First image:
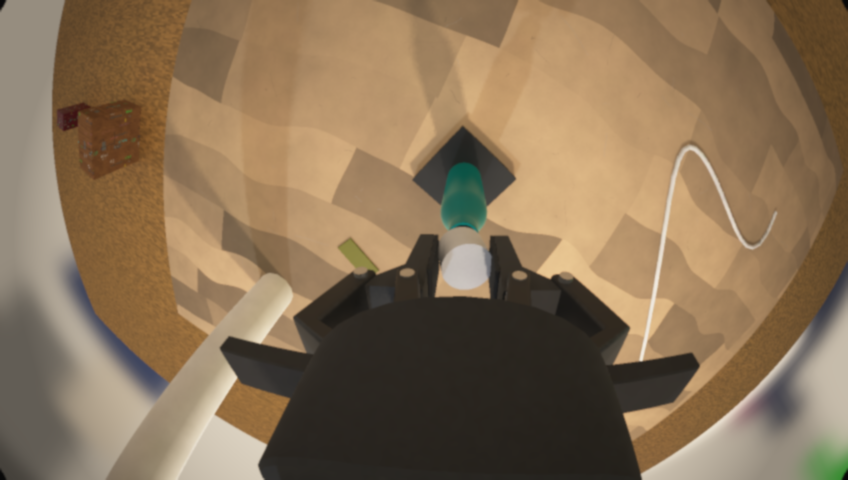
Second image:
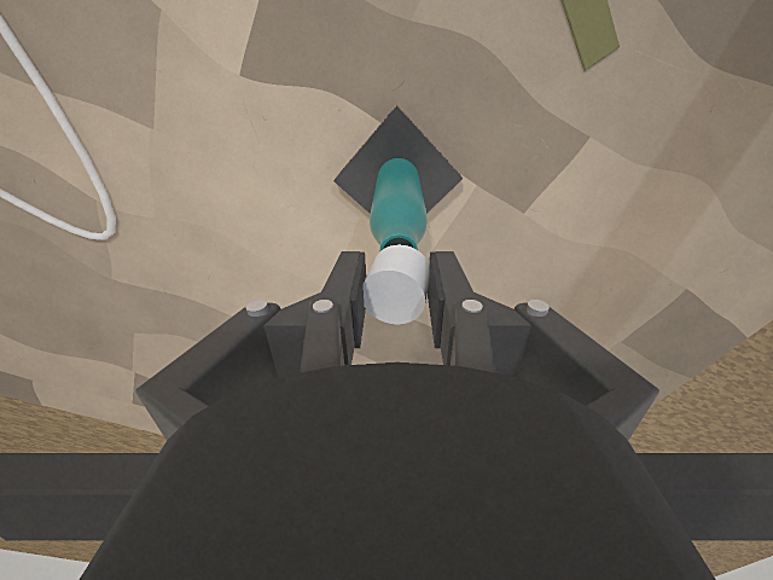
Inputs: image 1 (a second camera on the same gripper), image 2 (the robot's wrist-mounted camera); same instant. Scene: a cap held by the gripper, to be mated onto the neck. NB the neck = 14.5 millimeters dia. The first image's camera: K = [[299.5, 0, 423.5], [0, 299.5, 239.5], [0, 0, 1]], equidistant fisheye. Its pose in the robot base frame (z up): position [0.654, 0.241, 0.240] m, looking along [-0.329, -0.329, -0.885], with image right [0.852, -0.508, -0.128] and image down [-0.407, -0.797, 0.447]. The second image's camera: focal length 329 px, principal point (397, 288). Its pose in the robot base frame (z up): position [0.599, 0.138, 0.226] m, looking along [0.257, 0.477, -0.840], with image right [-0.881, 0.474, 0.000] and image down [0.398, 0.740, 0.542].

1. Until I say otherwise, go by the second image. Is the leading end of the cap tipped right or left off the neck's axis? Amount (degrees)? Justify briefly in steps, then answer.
Leading end at (401, 270)
10 mm back along its center line: (396, 286)
If it were straight, that would be at (402, 286)
The difference has a component of 5.7 px left
At about 3.13 px/mm, that's 5.7 / 3.13 = 1.8 mm
Its rear end leans asin(1.8 / 10) = 10° that way, so its leading end points right
=> Right, 10°
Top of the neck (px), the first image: (463, 236)
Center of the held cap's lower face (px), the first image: (460, 248)
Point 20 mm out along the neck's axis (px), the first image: (462, 257)
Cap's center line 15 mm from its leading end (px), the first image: (466, 265)
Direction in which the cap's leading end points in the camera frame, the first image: [-0.05, -0.42, 0.91]
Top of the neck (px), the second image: (398, 252)
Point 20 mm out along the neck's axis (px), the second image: (398, 279)
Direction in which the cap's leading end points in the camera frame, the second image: [0.18, -0.56, 0.81]
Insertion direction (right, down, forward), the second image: [0.00, -0.54, 0.84]
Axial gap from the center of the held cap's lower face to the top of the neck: 13.1 mm
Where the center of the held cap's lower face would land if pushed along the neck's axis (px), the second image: (401, 253)
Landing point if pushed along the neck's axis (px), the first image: (461, 235)
